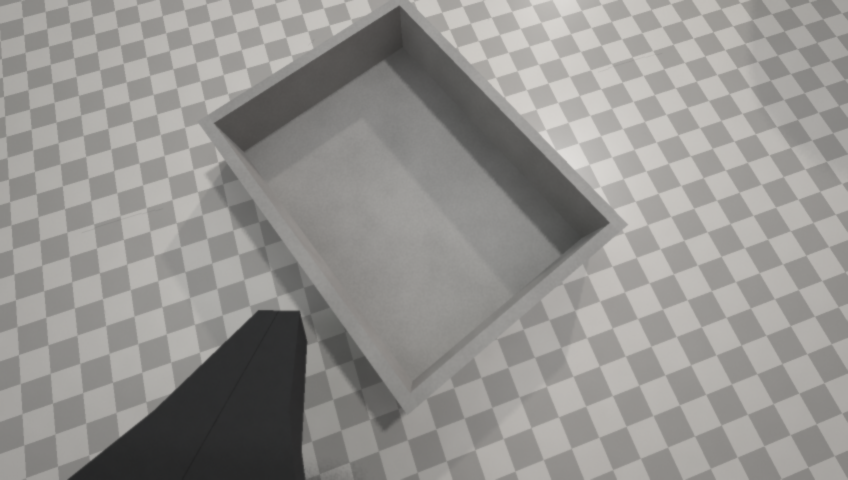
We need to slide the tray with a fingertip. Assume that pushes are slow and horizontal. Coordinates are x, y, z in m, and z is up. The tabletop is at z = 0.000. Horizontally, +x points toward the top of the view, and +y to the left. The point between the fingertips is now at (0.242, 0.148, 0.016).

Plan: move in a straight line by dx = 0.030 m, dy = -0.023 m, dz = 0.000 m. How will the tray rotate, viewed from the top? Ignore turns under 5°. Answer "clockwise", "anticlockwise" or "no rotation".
no rotation
